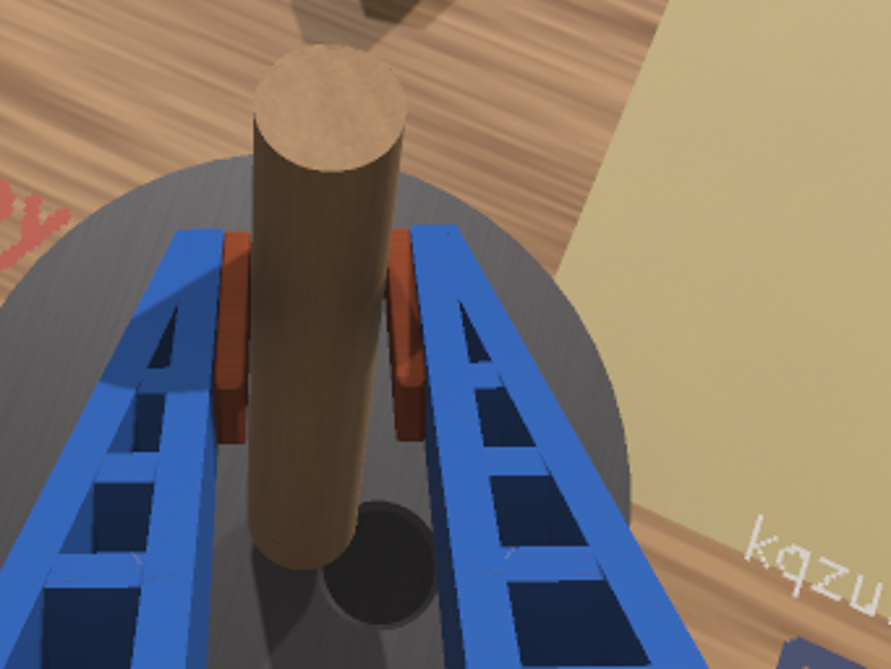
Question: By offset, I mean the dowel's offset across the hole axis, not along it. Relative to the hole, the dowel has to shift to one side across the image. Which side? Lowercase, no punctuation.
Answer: right

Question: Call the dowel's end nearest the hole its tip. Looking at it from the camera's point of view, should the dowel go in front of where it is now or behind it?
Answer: front

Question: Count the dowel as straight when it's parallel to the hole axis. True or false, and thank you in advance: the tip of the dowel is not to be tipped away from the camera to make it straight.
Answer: False

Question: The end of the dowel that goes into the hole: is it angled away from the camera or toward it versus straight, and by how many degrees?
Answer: Toward the camera, 7°

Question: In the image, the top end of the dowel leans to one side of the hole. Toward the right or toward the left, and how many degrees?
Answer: Toward the right, 2°
